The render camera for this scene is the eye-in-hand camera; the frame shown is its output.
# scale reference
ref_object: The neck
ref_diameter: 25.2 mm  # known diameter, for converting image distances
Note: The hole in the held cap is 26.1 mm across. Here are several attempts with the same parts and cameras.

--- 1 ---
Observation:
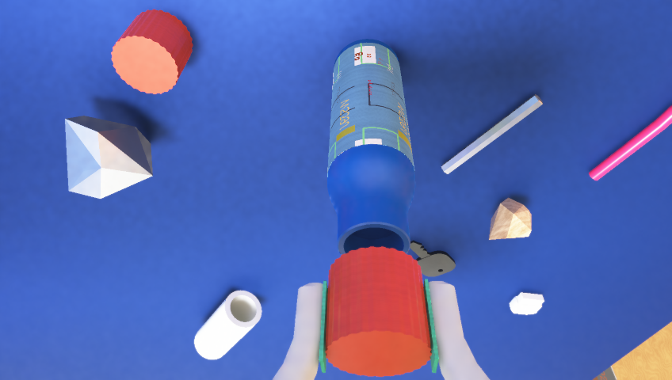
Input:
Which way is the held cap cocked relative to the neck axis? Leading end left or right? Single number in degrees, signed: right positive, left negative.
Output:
0
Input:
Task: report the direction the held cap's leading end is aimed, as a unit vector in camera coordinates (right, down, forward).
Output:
[0.03, -0.72, 0.70]

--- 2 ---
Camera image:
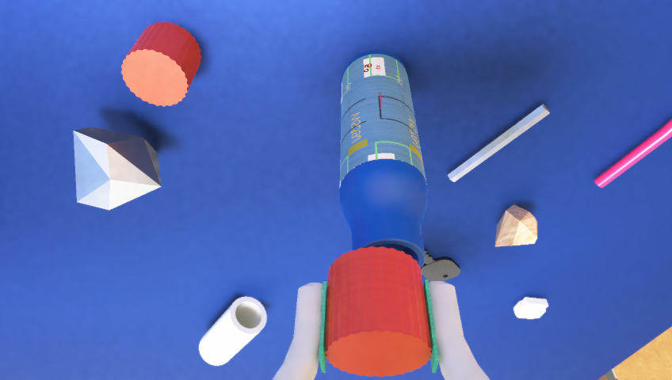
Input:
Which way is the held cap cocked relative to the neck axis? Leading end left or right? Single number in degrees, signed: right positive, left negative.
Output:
0
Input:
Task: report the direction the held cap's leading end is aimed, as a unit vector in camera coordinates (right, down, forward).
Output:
[0.02, -0.72, 0.69]

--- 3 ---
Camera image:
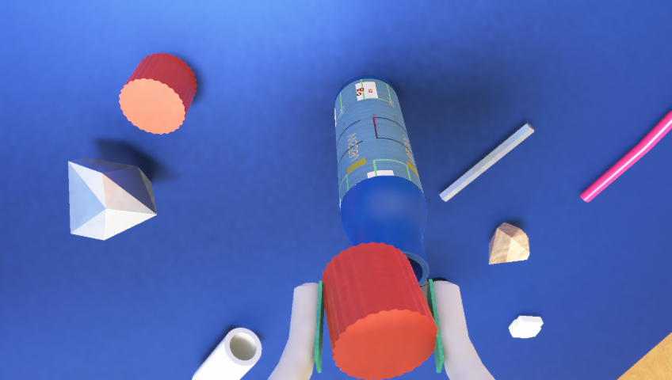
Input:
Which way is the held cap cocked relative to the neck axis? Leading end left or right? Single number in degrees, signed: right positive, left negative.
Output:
-8
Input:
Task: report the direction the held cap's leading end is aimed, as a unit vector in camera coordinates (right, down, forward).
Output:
[-0.14, -0.55, 0.83]

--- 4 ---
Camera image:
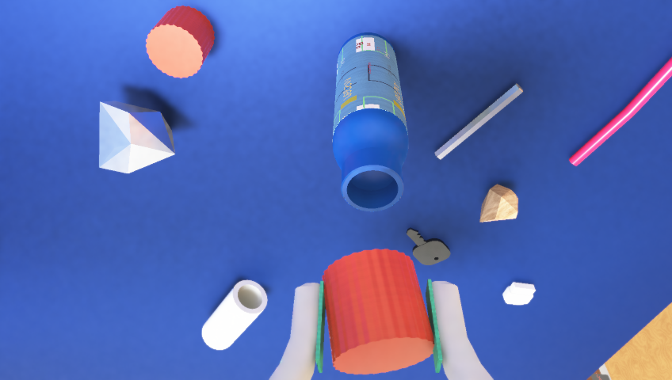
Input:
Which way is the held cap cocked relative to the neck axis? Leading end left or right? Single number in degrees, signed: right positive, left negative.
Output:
-9
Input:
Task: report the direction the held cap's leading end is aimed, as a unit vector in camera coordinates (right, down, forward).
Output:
[-0.13, -0.78, 0.62]

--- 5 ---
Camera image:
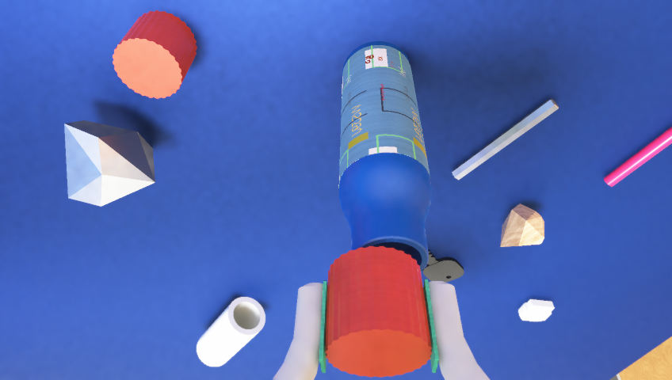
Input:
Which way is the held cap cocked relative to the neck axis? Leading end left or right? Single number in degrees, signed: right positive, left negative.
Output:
-1
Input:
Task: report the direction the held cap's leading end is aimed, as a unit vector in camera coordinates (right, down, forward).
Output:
[0.02, -0.71, 0.71]

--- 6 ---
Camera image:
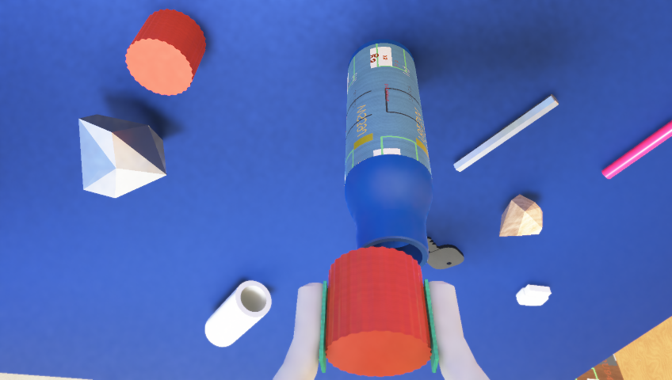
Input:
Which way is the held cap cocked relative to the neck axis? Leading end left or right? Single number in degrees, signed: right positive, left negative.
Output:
-1
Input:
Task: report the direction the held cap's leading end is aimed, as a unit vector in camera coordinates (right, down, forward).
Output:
[0.03, -0.72, 0.70]

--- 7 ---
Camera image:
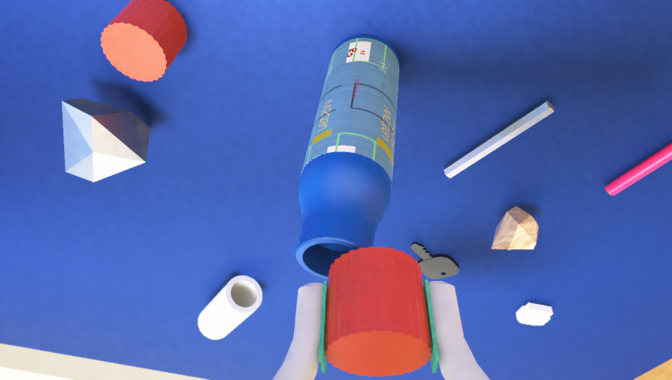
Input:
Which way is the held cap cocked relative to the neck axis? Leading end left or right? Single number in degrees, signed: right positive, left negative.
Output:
-6
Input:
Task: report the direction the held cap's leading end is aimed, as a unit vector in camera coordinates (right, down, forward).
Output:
[0.03, -0.72, 0.70]
